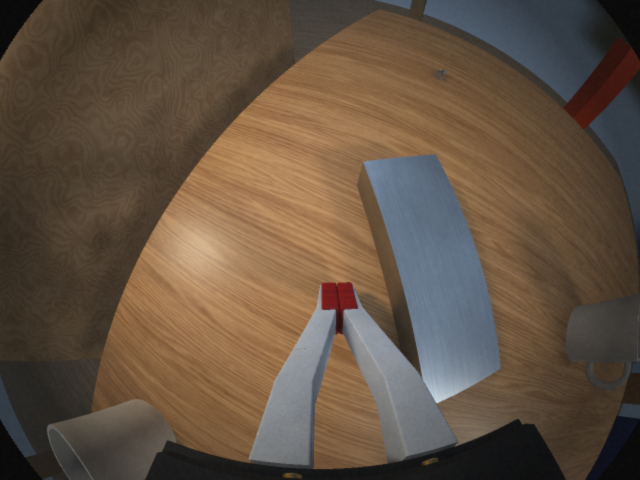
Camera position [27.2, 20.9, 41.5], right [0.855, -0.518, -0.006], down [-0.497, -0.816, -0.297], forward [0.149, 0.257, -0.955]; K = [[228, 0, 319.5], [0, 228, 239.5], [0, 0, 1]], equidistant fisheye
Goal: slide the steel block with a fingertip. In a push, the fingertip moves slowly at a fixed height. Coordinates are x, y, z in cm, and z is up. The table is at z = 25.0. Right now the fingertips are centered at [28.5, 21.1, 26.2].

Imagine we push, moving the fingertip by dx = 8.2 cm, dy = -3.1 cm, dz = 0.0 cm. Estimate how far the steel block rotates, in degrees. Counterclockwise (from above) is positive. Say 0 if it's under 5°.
0
